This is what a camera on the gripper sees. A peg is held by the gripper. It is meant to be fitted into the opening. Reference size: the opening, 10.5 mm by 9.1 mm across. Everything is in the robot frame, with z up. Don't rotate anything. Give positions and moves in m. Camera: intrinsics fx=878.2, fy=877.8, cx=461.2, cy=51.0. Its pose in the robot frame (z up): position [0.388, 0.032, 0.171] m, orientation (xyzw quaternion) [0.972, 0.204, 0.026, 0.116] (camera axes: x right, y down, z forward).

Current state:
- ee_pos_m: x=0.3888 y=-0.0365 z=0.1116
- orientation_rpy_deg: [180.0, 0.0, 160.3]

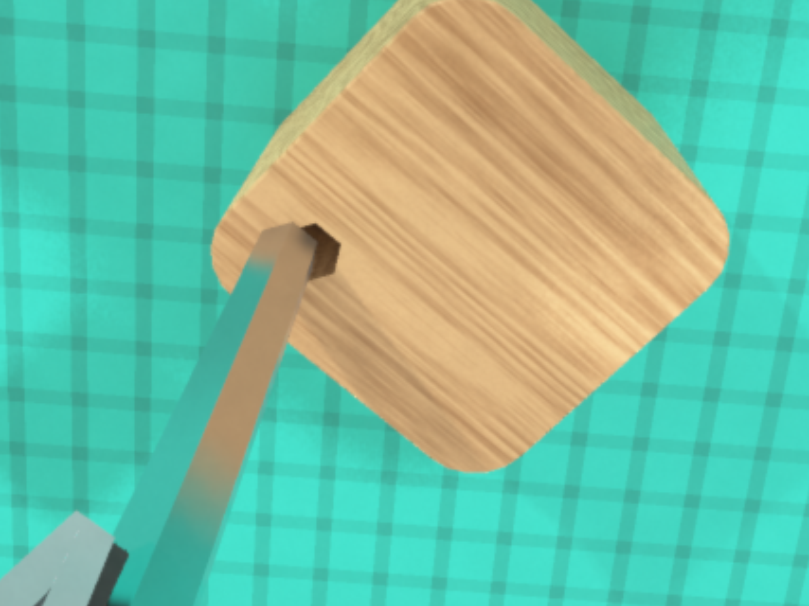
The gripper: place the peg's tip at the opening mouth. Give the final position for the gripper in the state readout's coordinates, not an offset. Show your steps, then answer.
Now at x=0.3888 y=-0.0365 z=0.1116
Move by x=0.0034 y=0.0010 z=-0.0002
x: 0.3888 + 0.0034 = 0.3922
y: -0.0365 + 0.0010 = -0.0355
z: 0.1116 - 0.0002 = 0.1114
Answer: x=0.3922 y=-0.0355 z=0.1114
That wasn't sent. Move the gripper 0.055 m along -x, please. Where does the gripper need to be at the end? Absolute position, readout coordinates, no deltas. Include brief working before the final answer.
Now at x=0.3888 y=-0.0365 z=0.1116
Move by x=-0.0550 y=0.0000 z=0.0000
x: 0.3888 - 0.0550 = 0.3338
y: -0.0365 + 0.0000 = -0.0365
z: 0.1116 + 0.0000 = 0.1116
Answer: x=0.3338 y=-0.0365 z=0.1116
